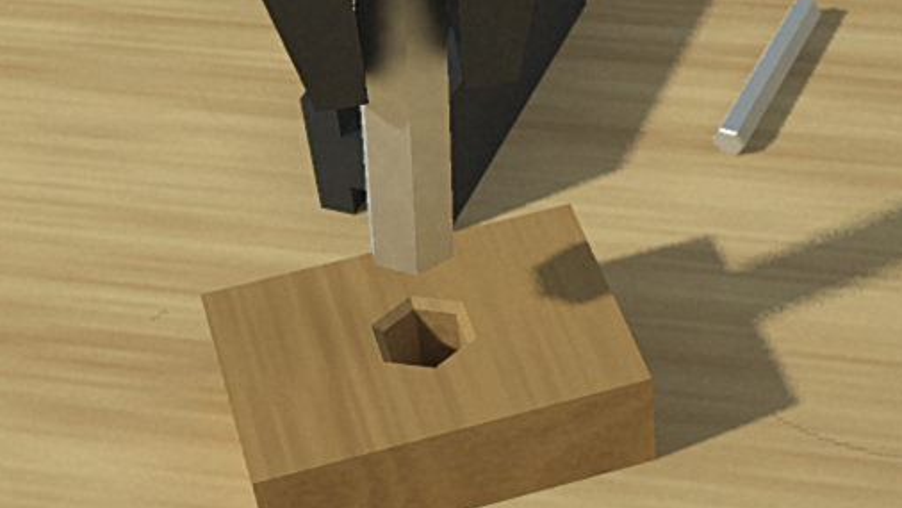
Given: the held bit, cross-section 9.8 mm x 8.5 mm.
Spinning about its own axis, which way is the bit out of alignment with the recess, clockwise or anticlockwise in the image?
It's out clockwise.

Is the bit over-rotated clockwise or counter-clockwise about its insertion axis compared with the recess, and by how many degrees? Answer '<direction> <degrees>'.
clockwise 7

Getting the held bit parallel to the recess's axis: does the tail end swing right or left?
Left

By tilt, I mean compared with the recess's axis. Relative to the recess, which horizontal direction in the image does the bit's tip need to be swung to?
Right

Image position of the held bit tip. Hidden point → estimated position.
[411, 249]

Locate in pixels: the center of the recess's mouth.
[423, 331]

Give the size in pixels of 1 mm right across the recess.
8.9

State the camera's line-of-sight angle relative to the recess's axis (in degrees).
46

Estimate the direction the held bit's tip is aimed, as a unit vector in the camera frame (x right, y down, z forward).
[-0.03, 0.69, 0.72]

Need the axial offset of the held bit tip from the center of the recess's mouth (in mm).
12.5

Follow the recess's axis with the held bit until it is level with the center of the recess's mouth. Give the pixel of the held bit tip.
[424, 331]

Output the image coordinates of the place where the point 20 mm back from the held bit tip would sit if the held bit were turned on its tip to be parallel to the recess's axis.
[388, 105]
